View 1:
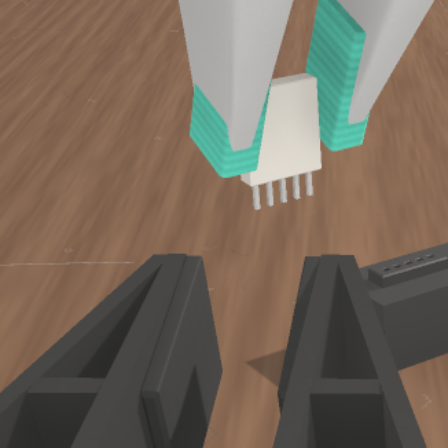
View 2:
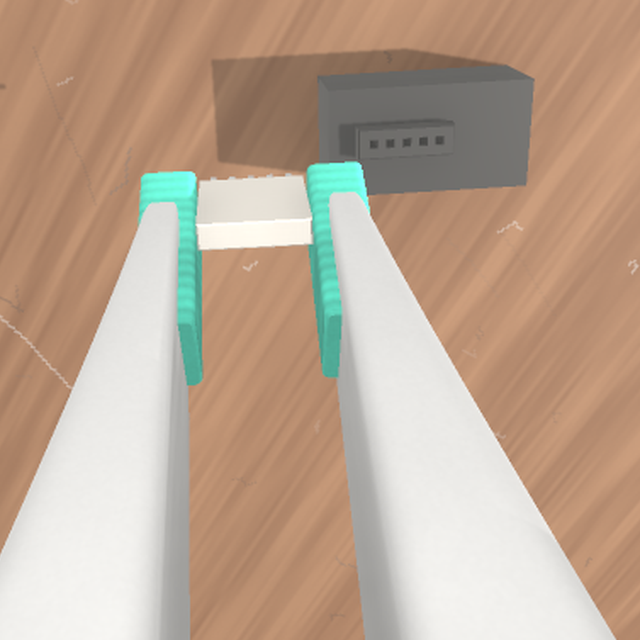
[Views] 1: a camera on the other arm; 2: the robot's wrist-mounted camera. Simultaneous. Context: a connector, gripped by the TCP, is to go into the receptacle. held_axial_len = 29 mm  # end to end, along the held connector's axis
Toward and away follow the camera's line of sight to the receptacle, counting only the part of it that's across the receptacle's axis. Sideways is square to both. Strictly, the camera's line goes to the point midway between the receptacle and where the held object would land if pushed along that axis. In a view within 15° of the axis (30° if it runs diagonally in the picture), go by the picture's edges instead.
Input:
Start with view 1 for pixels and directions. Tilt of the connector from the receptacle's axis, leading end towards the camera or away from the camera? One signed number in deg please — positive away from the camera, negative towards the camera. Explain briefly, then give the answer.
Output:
If it were straight, the connector would be seen about 71° from end-on
It's seen about 68° from end-on
Its back end leans 71 - 68 = 3° towards the camera, so its leading end points away from the camera
Answer: 3

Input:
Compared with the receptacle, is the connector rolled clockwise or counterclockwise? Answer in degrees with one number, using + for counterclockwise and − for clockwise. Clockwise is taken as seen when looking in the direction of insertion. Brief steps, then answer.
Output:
Across its leading end, its midline runs from [255, 209] to [311, 194]
Matched to the receptacle, that would run from [255, 209] to [311, 194]
So it's rolled about 0°
Answer: 0

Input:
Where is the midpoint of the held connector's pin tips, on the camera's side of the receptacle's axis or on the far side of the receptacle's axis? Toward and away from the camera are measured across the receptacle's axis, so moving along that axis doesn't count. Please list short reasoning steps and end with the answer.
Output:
View 1: leading end at [283, 201], receptacle at [408, 262]
View 2: leading end at [250, 178], receptacle at [406, 142]
Let g be the gap along the axis, d the offset away from view 1's camera, and s the offset to the right in view 1
s ≈ -29.6 mm
In view 1 it looks 14.8 mm out along the axis: 0.92 g + 0.38 d + 0.02 s = 14.8
In view 2 it looks -25.6 mm across the axis (right is positive): 0.95 d + 0.31 s = -25.6
Solving: g = 23.9 mm, d = -17.3 mm
Answer: camera's side

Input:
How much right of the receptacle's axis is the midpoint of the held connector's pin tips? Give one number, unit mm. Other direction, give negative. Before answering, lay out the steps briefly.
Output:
Leading end at [283, 201], receptacle at [408, 262]
Gap along the axis ≈ 23.9 mm
Pushed straight in, it lands at [290, 295]
Its miss has a component of 119.2 px left
Scale that way ≈ 4.02 px/mm
Offset = 119.2 / 4.02 = 29.7 mm
Answer: -29.7

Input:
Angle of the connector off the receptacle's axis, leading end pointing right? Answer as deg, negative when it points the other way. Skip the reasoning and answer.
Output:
0
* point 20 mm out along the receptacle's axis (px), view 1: [406, 188]
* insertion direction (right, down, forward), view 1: [-0.01, 0.91, 0.42]
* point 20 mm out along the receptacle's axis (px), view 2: [427, 166]
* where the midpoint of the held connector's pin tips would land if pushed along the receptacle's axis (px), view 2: [245, 147]
